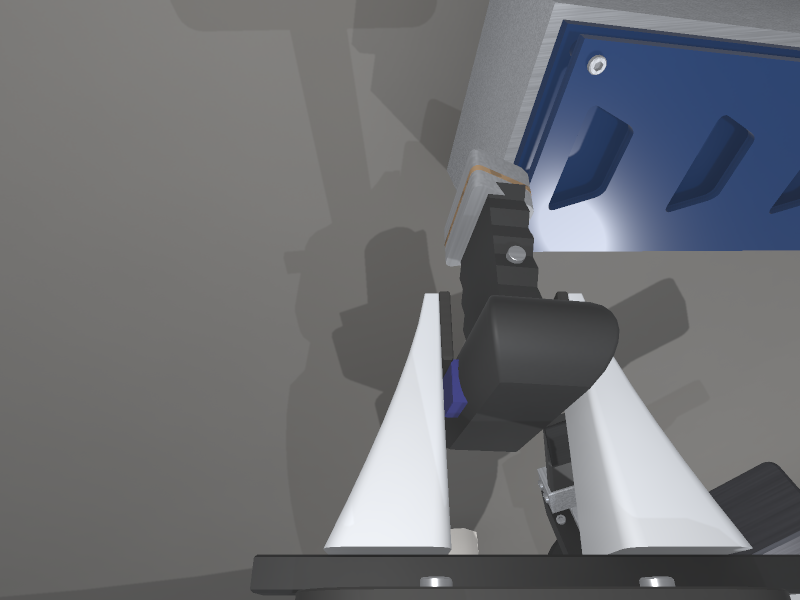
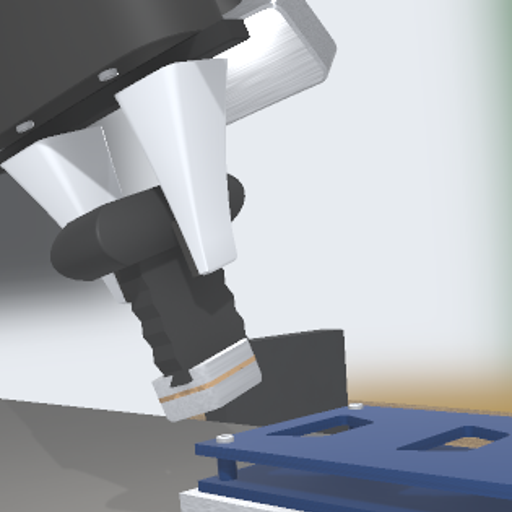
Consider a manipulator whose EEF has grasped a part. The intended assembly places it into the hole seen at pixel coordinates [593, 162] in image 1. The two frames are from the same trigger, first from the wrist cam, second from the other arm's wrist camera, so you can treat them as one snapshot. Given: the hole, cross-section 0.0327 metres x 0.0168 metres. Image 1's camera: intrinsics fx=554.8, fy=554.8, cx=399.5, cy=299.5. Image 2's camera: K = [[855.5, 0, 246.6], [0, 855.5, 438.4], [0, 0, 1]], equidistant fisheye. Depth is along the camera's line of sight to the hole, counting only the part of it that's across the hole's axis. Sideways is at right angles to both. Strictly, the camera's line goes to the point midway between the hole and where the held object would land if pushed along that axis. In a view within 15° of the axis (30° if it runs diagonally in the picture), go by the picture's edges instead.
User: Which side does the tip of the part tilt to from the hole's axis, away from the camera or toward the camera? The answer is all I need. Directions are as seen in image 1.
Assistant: Toward
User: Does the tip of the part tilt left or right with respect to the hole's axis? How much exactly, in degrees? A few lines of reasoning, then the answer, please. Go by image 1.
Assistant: Tip at [486, 194]
50 mm back along its center line: [504, 369]
If it were straight, that would be at [563, 335]
The difference has a component of 71.5 px left
At about 4.76 px/mm, that's 71.5 / 4.76 = 15.0 mm
Its back end leans asin(15.0 / 50) = 17° that way, so its tip points right
Answer: Right, 17°
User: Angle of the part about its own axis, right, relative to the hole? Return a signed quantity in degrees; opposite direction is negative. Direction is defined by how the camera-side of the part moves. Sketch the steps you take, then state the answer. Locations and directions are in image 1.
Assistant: Across its tip, its midline runs from [456, 191] to [514, 196]
Matched to the hole, that would run from [457, 190] to [514, 198]
So it's rolled about 3° left
Answer: -3
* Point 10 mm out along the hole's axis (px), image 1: [609, 182]
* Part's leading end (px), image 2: [223, 397]
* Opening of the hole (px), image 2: [327, 426]
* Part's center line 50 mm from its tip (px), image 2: [156, 233]
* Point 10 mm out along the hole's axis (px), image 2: [325, 389]
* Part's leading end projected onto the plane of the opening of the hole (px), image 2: [225, 422]
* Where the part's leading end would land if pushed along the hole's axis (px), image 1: [477, 178]
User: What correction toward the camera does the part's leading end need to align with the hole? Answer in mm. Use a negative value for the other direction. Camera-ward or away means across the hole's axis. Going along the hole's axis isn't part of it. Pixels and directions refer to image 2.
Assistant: 18.4
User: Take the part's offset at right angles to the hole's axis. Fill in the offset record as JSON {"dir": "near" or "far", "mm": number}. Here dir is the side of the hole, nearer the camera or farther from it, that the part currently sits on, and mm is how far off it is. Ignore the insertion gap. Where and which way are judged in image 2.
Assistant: {"dir": "far", "mm": 18.4}
